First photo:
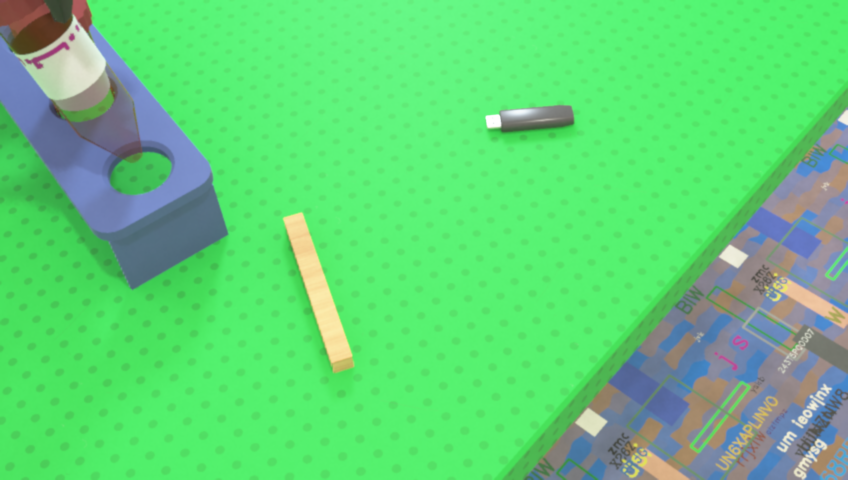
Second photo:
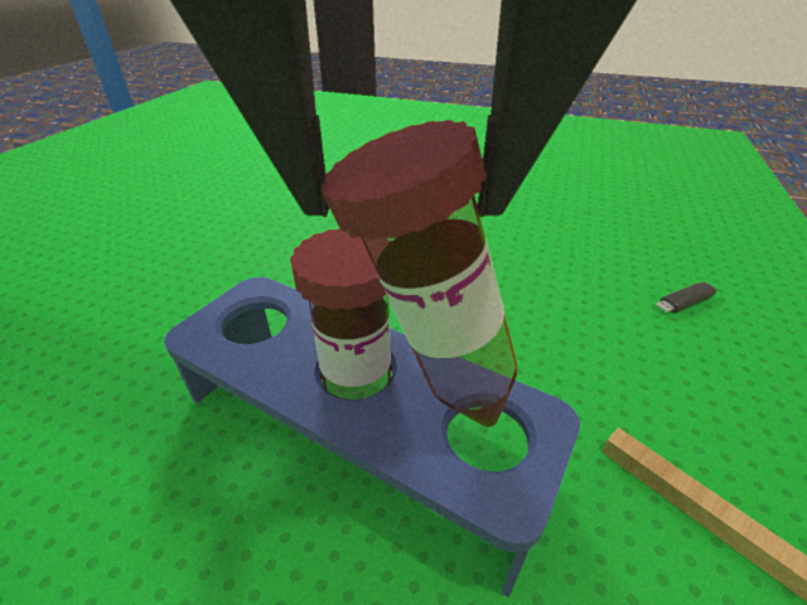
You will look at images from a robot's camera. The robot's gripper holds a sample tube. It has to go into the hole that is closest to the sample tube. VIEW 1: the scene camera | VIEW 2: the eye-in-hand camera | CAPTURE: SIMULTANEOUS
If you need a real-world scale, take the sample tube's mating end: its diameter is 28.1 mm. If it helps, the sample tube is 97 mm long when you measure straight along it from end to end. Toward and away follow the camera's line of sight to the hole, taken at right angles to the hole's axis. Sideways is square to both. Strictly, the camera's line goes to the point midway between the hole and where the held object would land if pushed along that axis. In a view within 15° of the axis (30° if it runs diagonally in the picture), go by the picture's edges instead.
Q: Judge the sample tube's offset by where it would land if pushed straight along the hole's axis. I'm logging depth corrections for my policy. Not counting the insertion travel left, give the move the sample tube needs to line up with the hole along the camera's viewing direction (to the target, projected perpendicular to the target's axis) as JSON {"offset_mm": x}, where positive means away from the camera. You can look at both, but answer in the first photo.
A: {"offset_mm": -1.1}
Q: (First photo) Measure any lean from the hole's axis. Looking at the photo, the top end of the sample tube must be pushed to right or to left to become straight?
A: right
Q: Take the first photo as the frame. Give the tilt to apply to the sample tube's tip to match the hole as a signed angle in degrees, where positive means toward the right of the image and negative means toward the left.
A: -13°
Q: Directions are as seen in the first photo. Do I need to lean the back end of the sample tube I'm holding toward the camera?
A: Yes.
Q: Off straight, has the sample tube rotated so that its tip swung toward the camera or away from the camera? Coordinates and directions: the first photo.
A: Toward the camera
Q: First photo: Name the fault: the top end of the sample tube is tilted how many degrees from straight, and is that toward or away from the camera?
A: 13 degrees away from the camera
